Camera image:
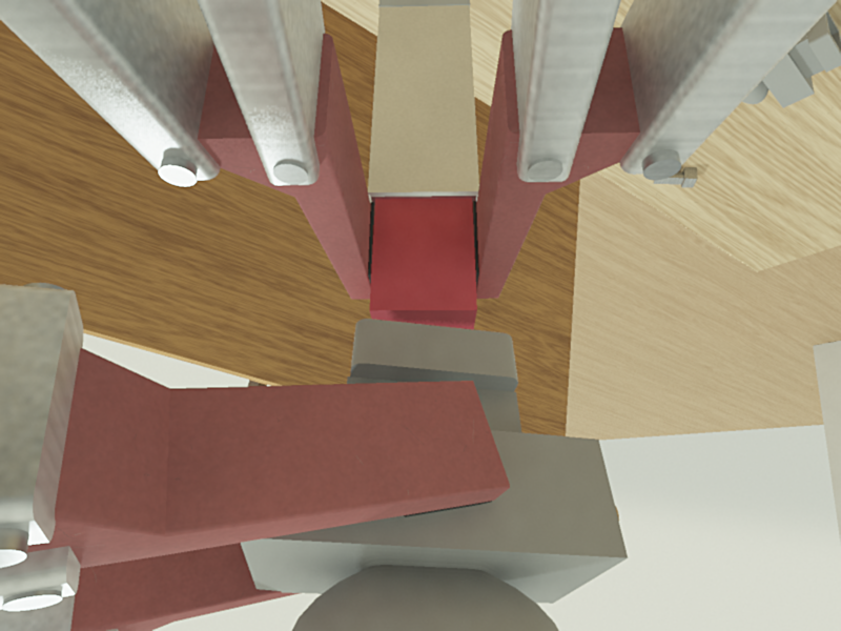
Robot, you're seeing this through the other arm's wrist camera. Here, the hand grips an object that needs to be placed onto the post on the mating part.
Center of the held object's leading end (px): (424, 369)
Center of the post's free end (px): (424, 331)
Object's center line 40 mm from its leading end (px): (424, 575)
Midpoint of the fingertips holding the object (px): (436, 486)
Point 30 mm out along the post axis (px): (423, 472)
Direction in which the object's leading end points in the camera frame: [0.00, -0.76, 0.65]
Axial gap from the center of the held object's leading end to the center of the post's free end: 9 mm
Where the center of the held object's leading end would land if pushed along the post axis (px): (424, 331)
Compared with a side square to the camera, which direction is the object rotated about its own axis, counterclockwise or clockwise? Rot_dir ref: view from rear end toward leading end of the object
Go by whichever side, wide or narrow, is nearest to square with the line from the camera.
Clockwise
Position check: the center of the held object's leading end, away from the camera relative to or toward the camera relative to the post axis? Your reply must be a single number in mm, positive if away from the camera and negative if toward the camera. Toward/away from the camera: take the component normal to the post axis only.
0
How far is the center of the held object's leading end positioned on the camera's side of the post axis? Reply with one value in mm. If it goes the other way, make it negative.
0
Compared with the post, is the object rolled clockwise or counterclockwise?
Clockwise
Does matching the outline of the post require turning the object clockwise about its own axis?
No
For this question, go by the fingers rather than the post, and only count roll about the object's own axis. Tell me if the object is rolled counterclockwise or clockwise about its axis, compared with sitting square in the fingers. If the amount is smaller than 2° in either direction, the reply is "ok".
Counterclockwise
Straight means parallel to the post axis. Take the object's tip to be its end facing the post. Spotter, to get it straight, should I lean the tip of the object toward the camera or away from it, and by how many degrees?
Toward the camera, 16°
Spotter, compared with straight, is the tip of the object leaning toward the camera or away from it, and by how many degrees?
Away from the camera, 16°
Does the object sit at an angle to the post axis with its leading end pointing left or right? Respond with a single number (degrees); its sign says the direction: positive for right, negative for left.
0
